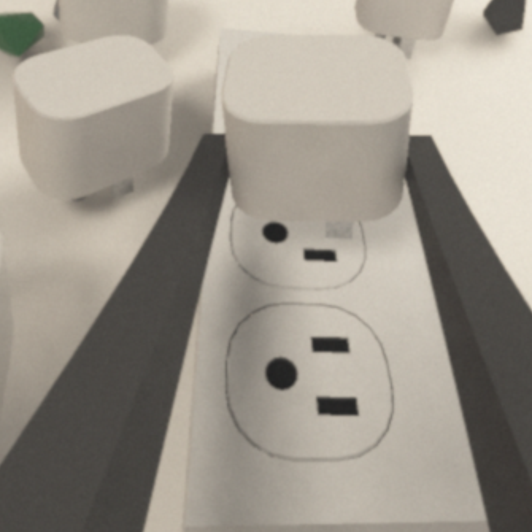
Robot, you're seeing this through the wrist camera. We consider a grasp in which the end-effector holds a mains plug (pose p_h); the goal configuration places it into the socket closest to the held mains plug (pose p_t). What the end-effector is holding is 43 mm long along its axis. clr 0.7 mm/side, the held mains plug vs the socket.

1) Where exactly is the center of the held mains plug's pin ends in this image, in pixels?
(316, 214)
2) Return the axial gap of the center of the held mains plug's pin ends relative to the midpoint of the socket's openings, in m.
0.0109 m
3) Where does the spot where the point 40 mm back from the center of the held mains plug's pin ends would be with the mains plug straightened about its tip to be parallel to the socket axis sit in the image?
(349, 83)
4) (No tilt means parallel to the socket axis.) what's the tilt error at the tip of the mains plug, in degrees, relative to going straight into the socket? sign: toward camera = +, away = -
-4.1°
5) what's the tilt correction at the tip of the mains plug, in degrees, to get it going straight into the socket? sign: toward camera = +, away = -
+4.1°
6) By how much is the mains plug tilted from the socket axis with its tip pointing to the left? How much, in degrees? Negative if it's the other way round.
-9.2
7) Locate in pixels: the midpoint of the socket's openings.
(298, 233)
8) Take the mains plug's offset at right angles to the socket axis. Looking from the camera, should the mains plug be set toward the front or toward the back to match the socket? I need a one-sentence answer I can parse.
It should be set toward the back.
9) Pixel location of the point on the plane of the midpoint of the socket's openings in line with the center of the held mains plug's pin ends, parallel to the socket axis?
(309, 244)
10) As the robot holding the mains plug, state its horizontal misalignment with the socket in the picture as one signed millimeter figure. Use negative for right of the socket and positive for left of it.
-3.5 mm
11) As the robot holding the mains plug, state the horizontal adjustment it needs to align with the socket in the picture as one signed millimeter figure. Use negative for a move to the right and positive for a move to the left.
+3.5 mm
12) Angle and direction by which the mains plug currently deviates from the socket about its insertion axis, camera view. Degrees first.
5.3° clockwise
